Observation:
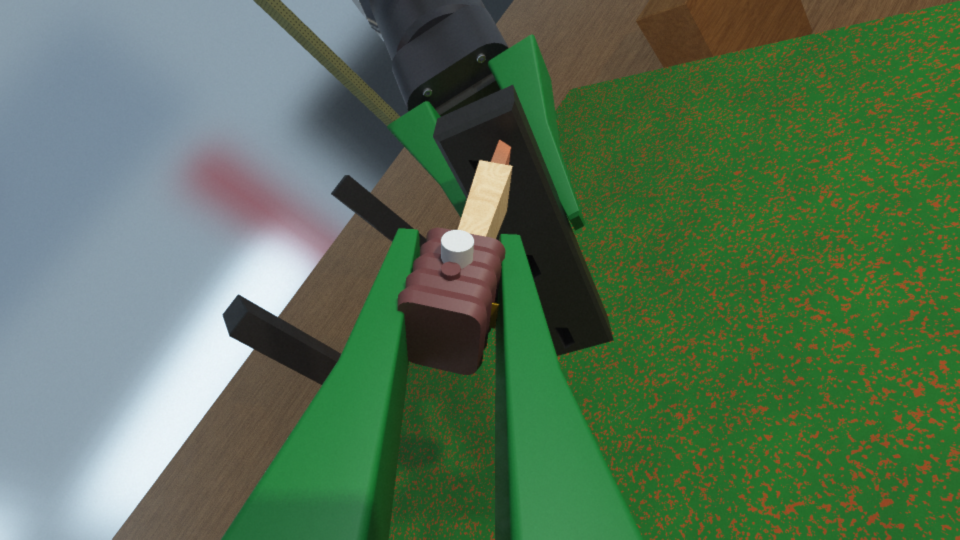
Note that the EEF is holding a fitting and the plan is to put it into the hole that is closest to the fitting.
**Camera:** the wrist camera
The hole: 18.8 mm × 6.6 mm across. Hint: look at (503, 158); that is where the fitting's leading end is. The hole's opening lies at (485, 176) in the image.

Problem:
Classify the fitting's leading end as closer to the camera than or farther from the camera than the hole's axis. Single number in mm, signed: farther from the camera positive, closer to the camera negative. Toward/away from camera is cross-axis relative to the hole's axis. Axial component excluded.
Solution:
-11.4

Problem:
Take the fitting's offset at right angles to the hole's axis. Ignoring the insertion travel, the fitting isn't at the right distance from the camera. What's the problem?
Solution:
It's too close to the camera.

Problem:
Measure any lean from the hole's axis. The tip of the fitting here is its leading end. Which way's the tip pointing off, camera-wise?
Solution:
Toward the camera.

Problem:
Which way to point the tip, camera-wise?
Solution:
Away from the camera.

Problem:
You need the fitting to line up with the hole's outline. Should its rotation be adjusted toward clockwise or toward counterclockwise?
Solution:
It should be adjusted toward counterclockwise.

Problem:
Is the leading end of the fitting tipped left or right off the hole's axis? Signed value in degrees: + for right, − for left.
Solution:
11

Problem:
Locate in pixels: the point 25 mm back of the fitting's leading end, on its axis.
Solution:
(490, 195)

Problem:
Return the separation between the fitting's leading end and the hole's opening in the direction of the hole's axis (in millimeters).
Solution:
6.7

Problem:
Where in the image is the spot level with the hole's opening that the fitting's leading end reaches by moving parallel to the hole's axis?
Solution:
(503, 150)

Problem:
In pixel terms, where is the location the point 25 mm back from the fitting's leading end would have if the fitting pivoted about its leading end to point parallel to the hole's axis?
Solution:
(504, 190)
